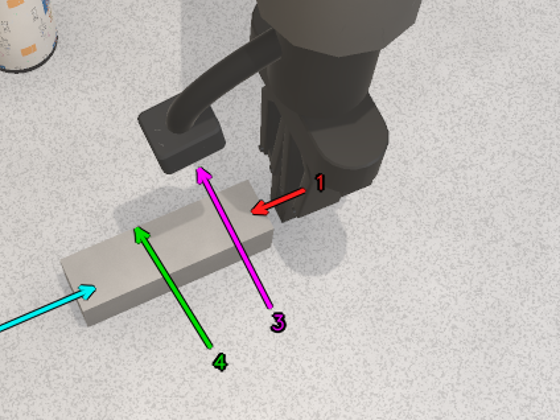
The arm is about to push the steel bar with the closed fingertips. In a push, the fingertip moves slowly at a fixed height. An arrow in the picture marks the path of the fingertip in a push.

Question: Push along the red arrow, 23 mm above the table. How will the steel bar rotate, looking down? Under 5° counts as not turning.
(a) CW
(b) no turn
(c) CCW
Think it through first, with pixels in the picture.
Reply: The push goes from (303, 190) to (254, 211).
In the picture, it goes mostly left.
The center of mass is at (168, 253). Projected to the push's height, it's at (167, 249).
The push's line passes through the center of mass.
Pushing left, through the center of mass, slides it with almost no turn.
Answer: b
